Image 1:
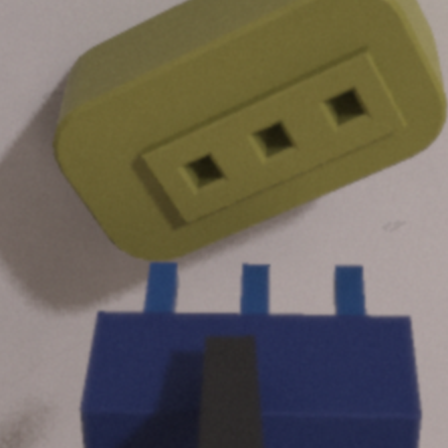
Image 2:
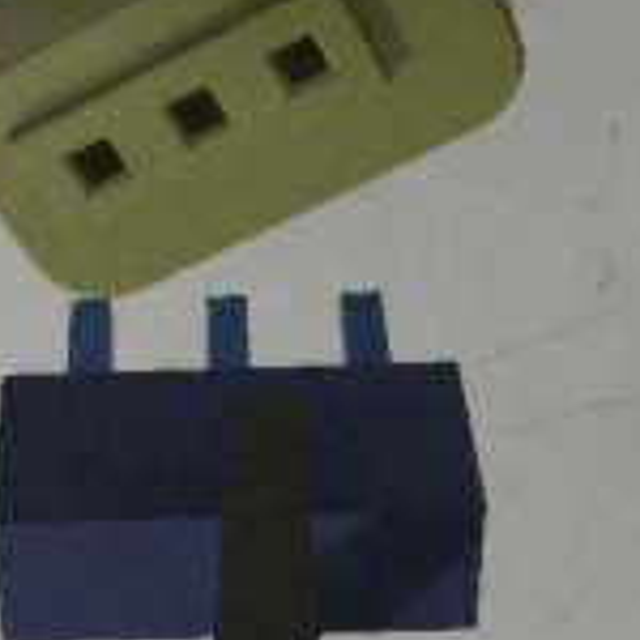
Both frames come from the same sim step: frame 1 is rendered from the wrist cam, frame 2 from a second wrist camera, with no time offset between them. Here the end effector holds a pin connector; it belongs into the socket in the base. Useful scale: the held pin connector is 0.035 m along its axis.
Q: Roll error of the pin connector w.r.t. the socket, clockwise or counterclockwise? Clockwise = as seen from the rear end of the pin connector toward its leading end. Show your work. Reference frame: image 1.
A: Across its leading end, its midline runs from [150, 273] to [361, 276]
Matched to the socket, that would run from [164, 313] to [351, 234]
So it's rolled about 28° clockwise
Answer: clockwise
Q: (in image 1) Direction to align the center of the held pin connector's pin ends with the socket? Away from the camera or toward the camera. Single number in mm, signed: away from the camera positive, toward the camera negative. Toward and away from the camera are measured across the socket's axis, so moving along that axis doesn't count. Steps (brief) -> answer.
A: Image 1: leading end at [255, 275], socket at [272, 143]
Image 2: leading end at [226, 312], socket at [198, 115]
Let g be the gap along the axis, d the offset away from image 1's camera, and s the offset to the right in image 1
s ≈ -2.1 mm
In image 1 it looks 17.1 mm out along the axis: 0.51 g + 0.86 d + 0.01 s = 17.1
In image 2 it looks 17.5 mm out along the axis: 0.48 g - 0.88 d + 0.01 s = 17.5
Solving: g = 35.0 mm, d = -0.8 mm
Answer: 0.8
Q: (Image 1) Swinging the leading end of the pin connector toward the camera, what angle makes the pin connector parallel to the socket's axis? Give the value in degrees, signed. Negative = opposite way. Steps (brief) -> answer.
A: If it were straight, the pin connector would be seen about 36° from end-on
It's seen about 35° from end-on
Its rear end leans 36 - 35 = 1° toward the camera, so its leading end points away from the camera
Answer: 1
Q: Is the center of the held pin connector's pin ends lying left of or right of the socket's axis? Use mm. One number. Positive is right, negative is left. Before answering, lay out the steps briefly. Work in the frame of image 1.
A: Leading end at [255, 275], socket at [272, 143]
Gap along the axis ≈ 34.9 mm
Pushed straight in, it lands at [258, 138]
Its miss has a component of 14.1 px left
Scale that way ≈ 6.67 px/mm
Offset = 14.1 / 6.67 = 2.1 mm
Answer: -2.1
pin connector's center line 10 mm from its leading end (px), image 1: [254, 321]
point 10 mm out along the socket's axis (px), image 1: [272, 178]
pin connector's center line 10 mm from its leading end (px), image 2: [229, 379]
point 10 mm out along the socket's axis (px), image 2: [199, 164]
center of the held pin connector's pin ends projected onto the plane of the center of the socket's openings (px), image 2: [219, 121]
